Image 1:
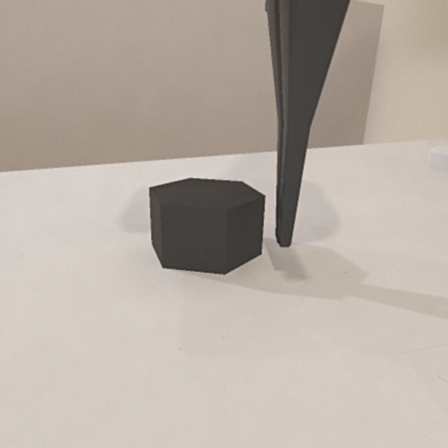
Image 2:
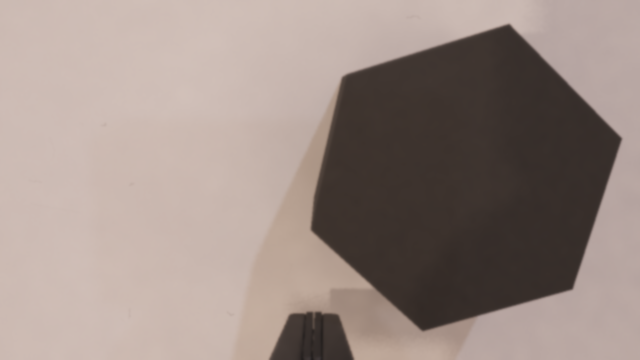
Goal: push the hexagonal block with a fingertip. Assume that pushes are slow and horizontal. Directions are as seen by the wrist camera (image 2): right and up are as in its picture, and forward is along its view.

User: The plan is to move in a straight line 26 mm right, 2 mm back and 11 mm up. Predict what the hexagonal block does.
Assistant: It slides, and turns counterclockwise by about 20° (seen from above).

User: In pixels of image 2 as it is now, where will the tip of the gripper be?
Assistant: [432, 274]
